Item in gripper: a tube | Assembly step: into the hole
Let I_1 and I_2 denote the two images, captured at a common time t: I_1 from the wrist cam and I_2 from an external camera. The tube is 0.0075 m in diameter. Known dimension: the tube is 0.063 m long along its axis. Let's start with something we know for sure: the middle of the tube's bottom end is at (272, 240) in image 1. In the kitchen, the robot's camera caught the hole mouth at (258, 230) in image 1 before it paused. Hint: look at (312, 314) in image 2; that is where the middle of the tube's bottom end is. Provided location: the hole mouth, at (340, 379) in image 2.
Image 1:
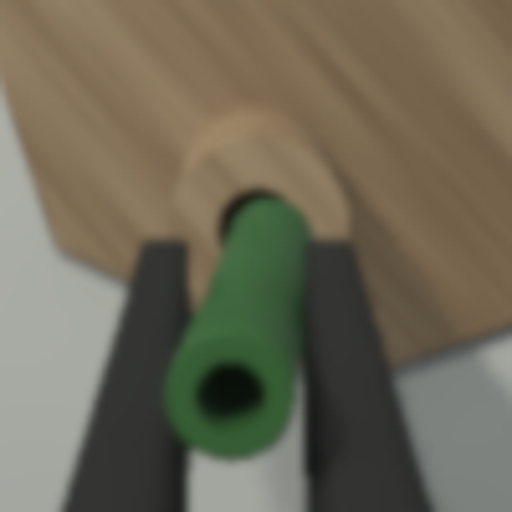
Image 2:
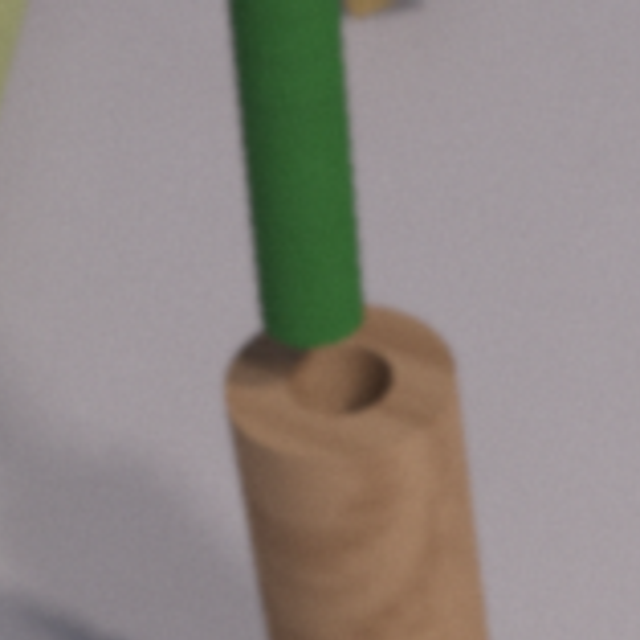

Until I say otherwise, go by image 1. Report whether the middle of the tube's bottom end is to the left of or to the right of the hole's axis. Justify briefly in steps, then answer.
Tip at (272, 240), hole at (258, 230)
Gap along the axis ≈ 6.3 mm
Pushed straight in, it lands at (271, 231)
Its miss has a component of 13.3 px to the right
Scale that way ≈ 10.75 px/mm
Offset = 13.3 / 10.75 = 1.2 mm
=> right
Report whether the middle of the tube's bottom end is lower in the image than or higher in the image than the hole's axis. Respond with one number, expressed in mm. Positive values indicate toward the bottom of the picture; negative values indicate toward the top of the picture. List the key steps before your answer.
Tip at (272, 240), hole at (258, 230)
Gap along the axis ≈ 6.3 mm
Pushed straight in, it lands at (271, 231)
Its miss has a component of 1.7 px toward the bottom of the picture
Scale that way ≈ 10.87 px/mm
Offset = 1.7 / 10.87 = 0.2 mm
=> +0.2
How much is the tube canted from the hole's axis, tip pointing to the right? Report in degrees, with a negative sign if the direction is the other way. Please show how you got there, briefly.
Tip at (272, 240)
50 mm back along its center line: (242, 352)
If it were straight, that would be at (282, 347)
The difference has a component of 40.1 px to the left
At about 15.6 px/mm, that's 40.1 / 15.6 = 2.6 mm
Its back end leans asin(2.6 / 50) = 3° that way, so its tip points to the right
=> +3
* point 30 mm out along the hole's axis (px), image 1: (260, 280)
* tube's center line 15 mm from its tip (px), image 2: (296, 139)
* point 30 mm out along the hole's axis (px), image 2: (287, 34)
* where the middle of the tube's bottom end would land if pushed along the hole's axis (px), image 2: (323, 382)
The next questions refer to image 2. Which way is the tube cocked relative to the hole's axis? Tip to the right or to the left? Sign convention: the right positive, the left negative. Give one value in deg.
-3
